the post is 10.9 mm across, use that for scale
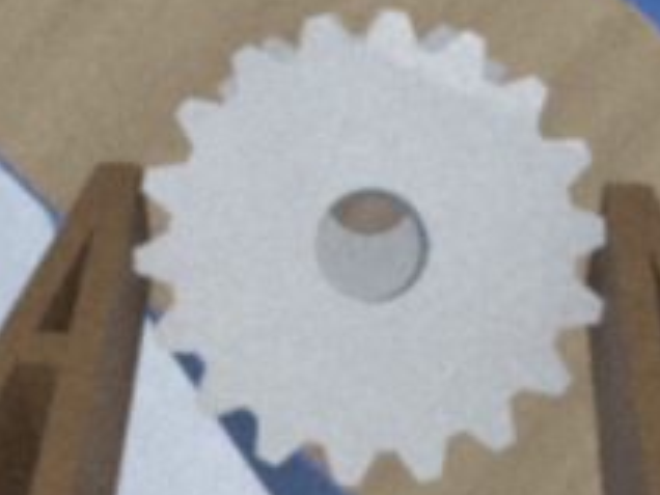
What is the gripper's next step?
Swing the held object's tail end 3° to the left and 2° toward the bottom of the picture, pivoting on its leading end. Shift the held object 7.5 mm toward the top of the picture. Then push it straight on.
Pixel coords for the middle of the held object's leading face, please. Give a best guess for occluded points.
(366, 248)
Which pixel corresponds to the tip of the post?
(368, 185)
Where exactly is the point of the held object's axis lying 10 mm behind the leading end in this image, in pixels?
(370, 246)
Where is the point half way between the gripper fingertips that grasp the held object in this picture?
(369, 226)
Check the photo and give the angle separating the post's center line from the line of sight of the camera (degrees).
2°
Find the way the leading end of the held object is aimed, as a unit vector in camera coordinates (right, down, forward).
[0.01, 0.08, 1.00]
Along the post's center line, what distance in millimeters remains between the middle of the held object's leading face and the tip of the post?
Unclear when looking along the axis: roughly 7 to 25 mm. A look from the side would settle it.
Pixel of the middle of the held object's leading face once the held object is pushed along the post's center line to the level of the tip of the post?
(366, 246)
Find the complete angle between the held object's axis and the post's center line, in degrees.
4°
